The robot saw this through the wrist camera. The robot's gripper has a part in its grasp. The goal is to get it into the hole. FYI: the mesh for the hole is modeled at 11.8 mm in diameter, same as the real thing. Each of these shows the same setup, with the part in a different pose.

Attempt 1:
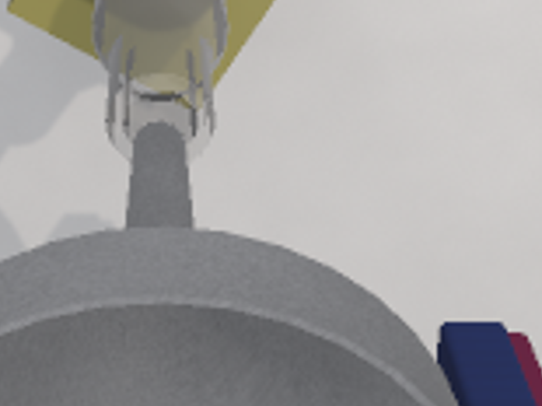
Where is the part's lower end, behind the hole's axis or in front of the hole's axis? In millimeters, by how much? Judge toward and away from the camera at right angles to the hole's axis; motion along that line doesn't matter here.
In front, 0.1 mm

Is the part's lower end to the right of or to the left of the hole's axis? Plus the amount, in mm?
Left, 0.1 mm
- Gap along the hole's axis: 6.6 mm

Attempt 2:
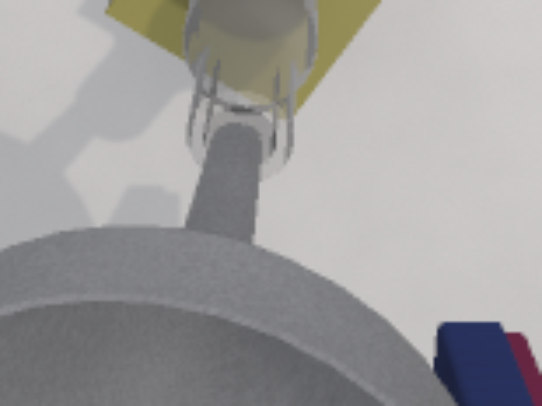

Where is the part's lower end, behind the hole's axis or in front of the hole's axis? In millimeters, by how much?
In front, 4.8 mm
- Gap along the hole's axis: 9.9 mm

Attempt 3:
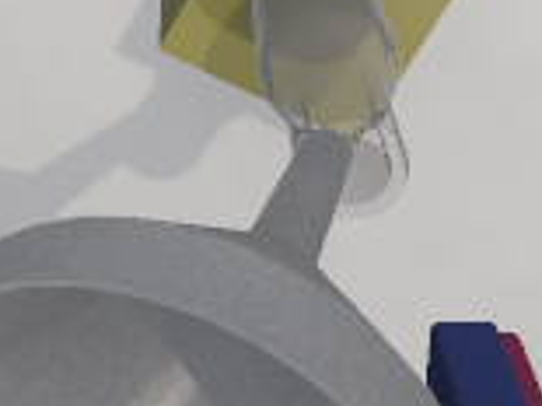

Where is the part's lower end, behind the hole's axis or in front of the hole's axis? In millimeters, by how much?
In front, 5.1 mm

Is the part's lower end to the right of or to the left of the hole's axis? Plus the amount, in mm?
Left, 3.2 mm
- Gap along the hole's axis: 1.5 mm

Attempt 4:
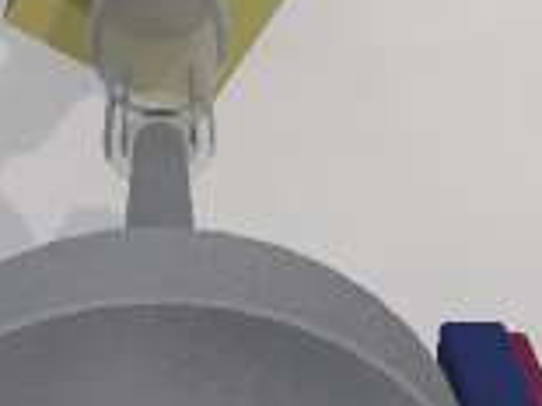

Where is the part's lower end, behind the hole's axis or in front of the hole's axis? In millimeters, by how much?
0.0 mm

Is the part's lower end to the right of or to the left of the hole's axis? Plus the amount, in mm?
0.0 mm
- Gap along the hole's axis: 0.3 mm

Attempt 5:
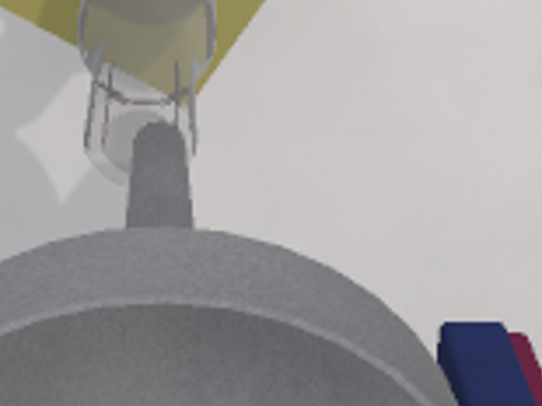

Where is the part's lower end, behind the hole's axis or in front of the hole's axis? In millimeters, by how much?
In front, 0.1 mm

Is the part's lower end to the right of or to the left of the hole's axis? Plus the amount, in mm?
Right, 2.9 mm
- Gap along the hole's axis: 0.4 mm

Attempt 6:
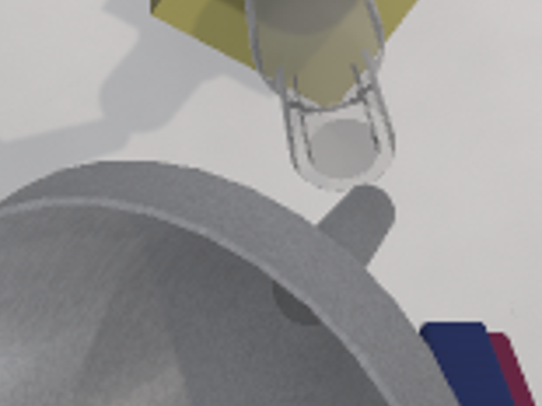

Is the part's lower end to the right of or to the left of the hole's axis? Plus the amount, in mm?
Right, 1.7 mm
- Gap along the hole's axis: 16.3 mm

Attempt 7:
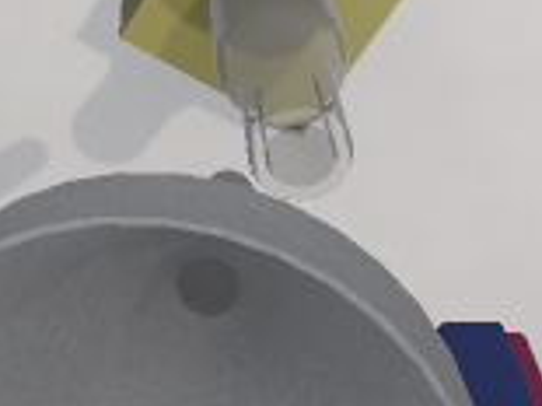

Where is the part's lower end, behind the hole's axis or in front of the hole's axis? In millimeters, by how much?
In front, 2.4 mm

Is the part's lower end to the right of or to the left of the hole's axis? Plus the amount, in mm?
Left, 12.2 mm
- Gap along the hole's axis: 12.0 mm

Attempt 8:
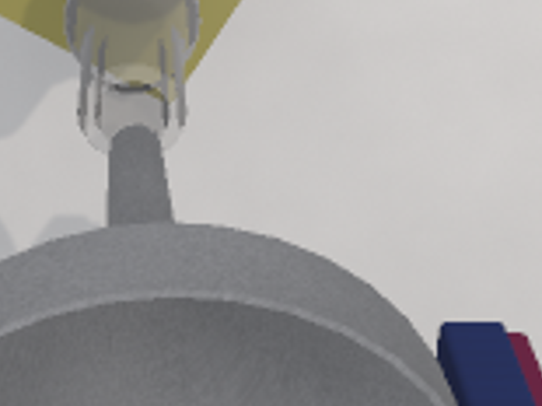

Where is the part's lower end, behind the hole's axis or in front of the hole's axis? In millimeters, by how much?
Behind, 1.5 mm

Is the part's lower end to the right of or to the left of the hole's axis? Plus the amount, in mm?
Right, 0.5 mm
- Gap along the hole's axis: 7.6 mm
